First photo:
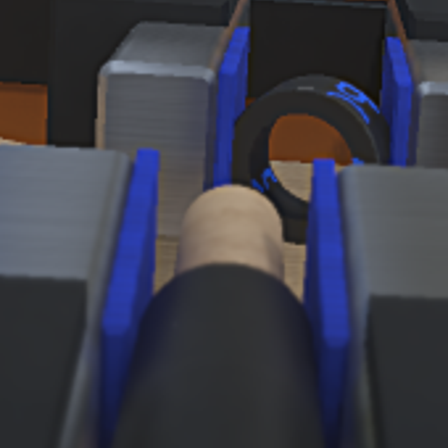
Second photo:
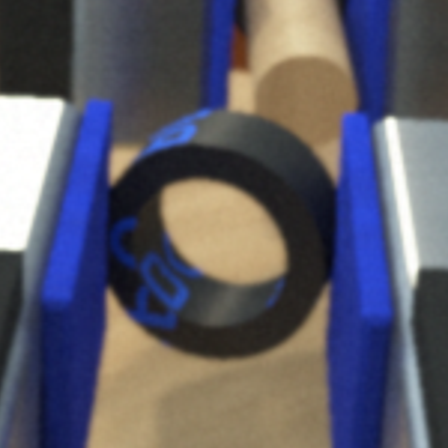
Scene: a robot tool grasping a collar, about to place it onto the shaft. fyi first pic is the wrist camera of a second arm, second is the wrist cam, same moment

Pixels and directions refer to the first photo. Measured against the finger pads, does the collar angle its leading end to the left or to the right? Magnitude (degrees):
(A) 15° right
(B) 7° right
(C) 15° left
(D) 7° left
C
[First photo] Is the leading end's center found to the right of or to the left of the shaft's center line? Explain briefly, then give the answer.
Leading end at (300, 167), shaft at (231, 234)
Gap along the axis ≈ 25.5 mm
Pushed straight on, it lands at (307, 231)
Its miss has a component of 75.8 px to the right
Scale that way ≈ 10.14 px/mm
Offset = 75.8 / 10.14 = 7.5 mm
Final answer: Right
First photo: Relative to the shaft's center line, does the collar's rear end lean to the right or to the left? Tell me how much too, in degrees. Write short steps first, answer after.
Leading end at (300, 167)
10 mm back along its center line: (323, 148)
If it were straight, that would be at (298, 147)
The difference has a component of 25.0 px to the right
At about 8.28 px/mm, that's 25.0 / 8.28 = 3.0 mm
Its rear end leans asin(3.0 / 10) = 17° that way, so its leading end points to the left
Final answer: 17° right
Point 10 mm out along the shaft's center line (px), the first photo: (233, 206)
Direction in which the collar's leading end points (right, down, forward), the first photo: [-0.27, 0.20, -0.94]
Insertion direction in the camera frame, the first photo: [0.04, 0.21, -0.98]
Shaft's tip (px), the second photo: (305, 102)
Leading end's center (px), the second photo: (235, 214)
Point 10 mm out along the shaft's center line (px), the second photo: (312, 146)
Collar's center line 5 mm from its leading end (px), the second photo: (217, 240)
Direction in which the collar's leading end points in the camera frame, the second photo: [0.24, -0.33, 0.91]
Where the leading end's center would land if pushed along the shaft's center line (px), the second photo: (228, 93)
